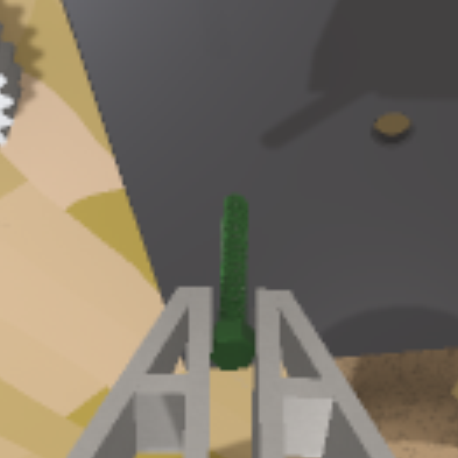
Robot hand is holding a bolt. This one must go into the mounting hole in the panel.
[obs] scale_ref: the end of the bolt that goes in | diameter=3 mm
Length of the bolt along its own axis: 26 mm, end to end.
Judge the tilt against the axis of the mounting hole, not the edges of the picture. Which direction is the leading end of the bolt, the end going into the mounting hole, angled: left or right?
left

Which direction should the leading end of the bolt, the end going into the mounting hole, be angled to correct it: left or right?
right

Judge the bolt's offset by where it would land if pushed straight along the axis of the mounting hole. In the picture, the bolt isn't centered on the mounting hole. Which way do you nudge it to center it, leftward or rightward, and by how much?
Rightward, 18.8 mm

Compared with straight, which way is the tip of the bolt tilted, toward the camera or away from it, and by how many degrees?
Away from the camera, 6°

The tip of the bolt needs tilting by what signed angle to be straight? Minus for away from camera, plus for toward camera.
+6°

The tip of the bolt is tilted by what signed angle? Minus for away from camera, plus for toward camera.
-6°

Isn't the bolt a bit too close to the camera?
No
